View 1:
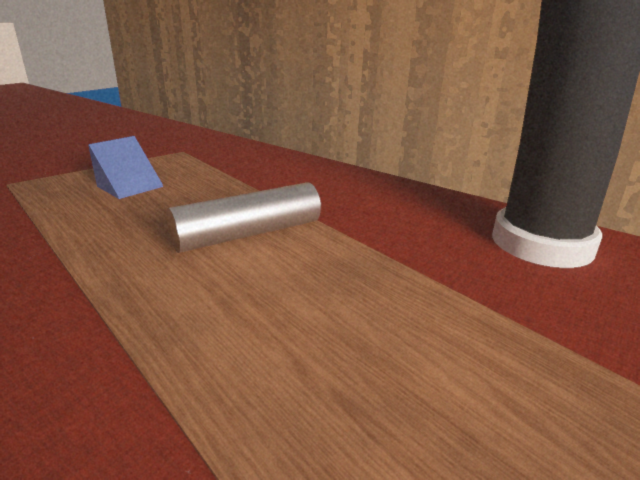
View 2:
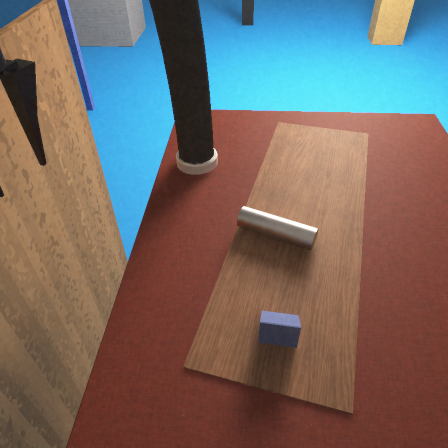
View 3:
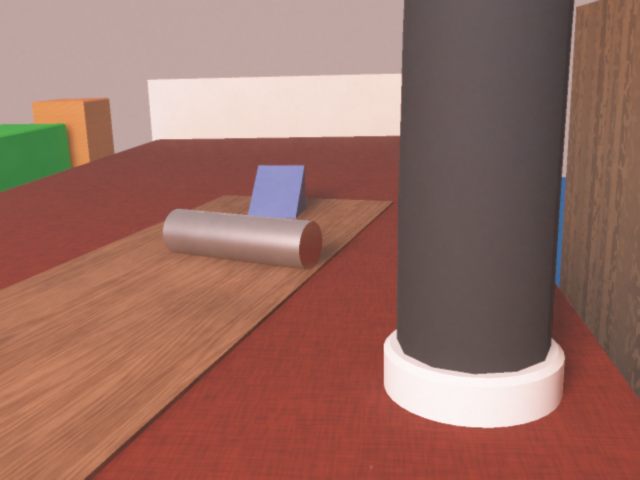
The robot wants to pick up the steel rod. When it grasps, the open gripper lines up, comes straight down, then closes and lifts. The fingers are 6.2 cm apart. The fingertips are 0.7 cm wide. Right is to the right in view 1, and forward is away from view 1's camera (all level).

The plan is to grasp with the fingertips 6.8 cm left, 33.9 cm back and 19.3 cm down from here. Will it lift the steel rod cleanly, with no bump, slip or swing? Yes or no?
No
